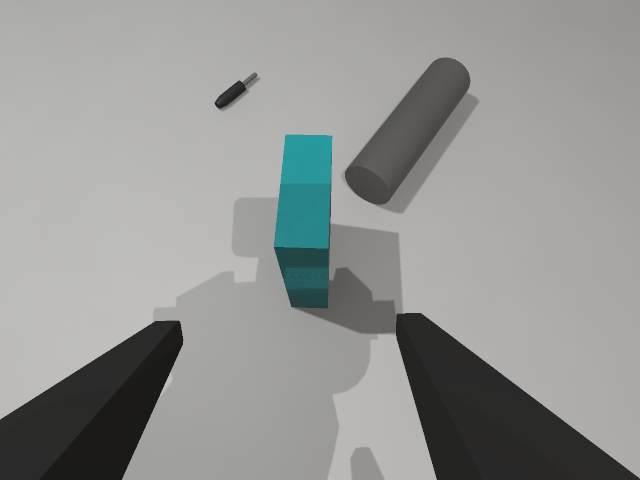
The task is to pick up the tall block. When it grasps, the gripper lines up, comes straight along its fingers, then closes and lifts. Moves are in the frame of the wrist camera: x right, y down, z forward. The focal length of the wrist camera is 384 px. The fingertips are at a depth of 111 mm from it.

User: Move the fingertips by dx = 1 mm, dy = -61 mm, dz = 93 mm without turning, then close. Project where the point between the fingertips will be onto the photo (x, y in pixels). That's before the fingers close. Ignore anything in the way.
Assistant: [304, 172]

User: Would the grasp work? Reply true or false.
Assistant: true

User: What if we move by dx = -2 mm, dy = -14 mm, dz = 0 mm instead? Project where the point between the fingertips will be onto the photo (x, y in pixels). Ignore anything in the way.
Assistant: [280, 279]

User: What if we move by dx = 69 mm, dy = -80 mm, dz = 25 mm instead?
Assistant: [487, 87]

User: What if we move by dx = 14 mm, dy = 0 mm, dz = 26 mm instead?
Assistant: [333, 310]
